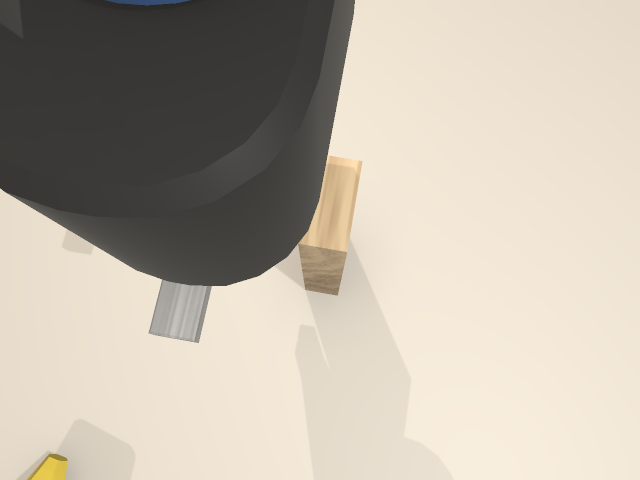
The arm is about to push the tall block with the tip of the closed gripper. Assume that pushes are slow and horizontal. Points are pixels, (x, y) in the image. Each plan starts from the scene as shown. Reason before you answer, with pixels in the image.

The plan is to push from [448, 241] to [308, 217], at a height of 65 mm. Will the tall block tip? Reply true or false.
Center of mass: [328, 237]
The push is 65 mm up, and the edge of the base is 10 mm past the center of mass.
Tipping takes table friction over about 0.2, and most tables have more.
Answer: true

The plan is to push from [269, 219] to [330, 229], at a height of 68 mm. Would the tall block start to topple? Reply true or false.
Center of mass: [328, 237]
The push is 68 mm up, and the edge of the base is 9 mm past the center of mass.
Tipping takes table friction over about 0.1, and most tables have more.
Answer: true
